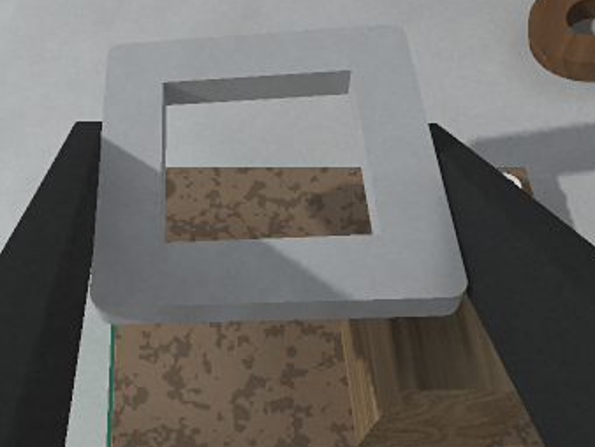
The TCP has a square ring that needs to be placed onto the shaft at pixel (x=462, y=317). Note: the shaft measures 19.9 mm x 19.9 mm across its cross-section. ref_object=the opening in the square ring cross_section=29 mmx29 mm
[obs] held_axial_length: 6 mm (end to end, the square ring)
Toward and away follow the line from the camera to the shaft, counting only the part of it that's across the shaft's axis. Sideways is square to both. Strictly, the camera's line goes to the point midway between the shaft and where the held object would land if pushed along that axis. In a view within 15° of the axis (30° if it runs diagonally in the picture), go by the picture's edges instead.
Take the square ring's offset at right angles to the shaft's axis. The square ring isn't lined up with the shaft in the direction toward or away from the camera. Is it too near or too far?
Too far

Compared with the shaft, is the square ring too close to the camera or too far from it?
Too far

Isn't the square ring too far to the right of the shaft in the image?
No

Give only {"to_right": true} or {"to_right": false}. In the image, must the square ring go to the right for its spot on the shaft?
{"to_right": true}

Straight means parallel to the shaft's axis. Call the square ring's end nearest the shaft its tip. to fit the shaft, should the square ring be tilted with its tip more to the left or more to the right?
left

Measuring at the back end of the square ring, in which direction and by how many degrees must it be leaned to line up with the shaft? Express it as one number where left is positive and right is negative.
-6.1°

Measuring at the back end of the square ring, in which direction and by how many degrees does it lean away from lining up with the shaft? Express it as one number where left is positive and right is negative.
+6.1°
